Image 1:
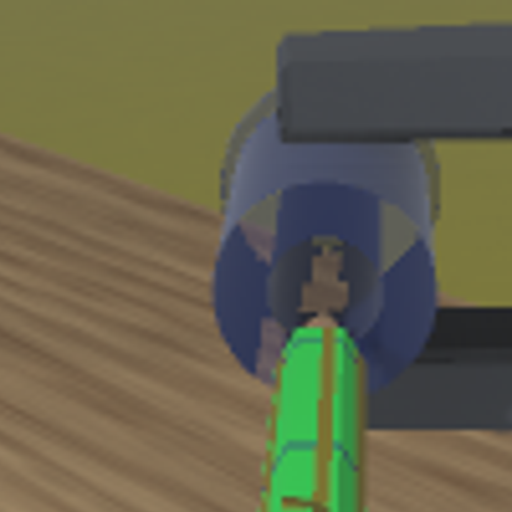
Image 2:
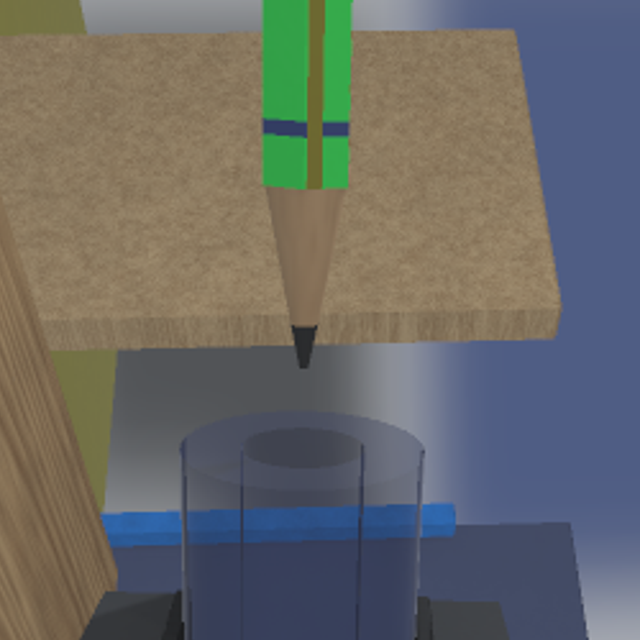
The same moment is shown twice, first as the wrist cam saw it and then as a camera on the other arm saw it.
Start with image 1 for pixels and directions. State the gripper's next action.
It's lined up and straight, so slide it straight in.

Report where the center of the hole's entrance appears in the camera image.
[325, 294]

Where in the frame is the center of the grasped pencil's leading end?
[323, 315]

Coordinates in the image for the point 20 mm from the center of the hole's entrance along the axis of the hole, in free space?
[321, 354]

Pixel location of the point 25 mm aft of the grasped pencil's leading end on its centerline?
[319, 396]

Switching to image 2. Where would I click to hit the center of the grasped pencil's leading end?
[303, 367]

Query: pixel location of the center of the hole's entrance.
[302, 447]

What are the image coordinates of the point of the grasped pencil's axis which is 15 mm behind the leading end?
[305, 193]

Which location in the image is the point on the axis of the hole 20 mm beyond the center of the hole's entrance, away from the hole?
[305, 222]

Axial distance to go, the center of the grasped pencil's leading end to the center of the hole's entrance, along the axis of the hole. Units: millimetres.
7.4 mm

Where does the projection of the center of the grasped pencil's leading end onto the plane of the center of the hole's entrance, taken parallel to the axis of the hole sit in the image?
[302, 447]

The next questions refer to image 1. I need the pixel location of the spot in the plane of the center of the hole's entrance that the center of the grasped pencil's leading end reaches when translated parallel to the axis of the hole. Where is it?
[325, 294]
